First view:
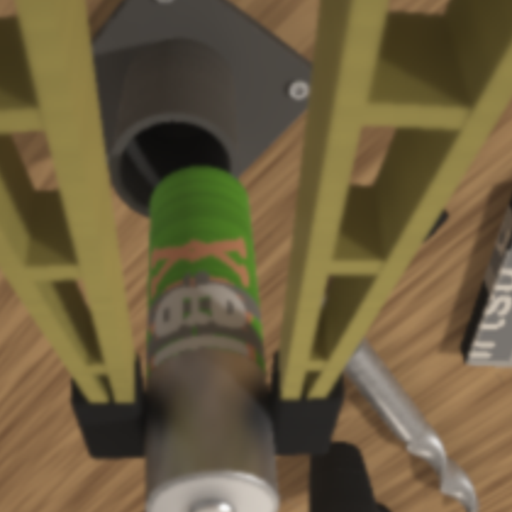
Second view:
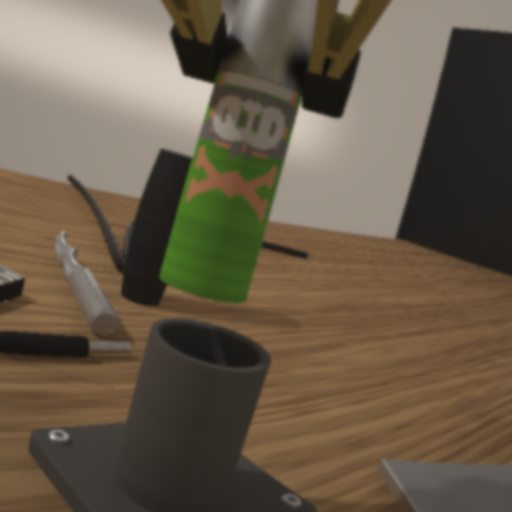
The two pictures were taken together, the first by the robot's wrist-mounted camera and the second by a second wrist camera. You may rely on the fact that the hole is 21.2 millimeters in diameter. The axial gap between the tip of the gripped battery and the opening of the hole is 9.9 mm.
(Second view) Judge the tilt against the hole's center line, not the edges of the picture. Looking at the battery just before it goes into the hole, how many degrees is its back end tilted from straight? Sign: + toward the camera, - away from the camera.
-5.0°
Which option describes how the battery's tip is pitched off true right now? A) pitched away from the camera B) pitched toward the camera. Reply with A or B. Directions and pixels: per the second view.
B
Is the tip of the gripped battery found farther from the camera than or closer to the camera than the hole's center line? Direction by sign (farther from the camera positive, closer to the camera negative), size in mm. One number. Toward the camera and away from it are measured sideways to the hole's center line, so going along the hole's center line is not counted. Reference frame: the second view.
2.2
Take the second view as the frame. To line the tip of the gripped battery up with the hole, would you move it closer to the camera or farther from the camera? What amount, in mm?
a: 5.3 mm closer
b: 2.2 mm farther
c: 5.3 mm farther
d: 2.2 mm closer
d
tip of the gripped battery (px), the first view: (199, 205)
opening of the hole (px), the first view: (174, 170)
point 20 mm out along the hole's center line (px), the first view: (170, 229)
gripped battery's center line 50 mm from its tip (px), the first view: (208, 421)
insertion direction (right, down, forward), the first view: [-0.03, -0.76, 0.65]
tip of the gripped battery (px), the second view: (202, 290)
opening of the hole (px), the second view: (211, 343)
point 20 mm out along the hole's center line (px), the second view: (238, 253)
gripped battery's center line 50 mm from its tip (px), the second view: (267, 58)
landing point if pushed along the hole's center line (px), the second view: (190, 333)
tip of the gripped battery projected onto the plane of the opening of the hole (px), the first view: (199, 177)
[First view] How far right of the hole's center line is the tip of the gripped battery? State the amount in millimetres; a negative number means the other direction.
5.0
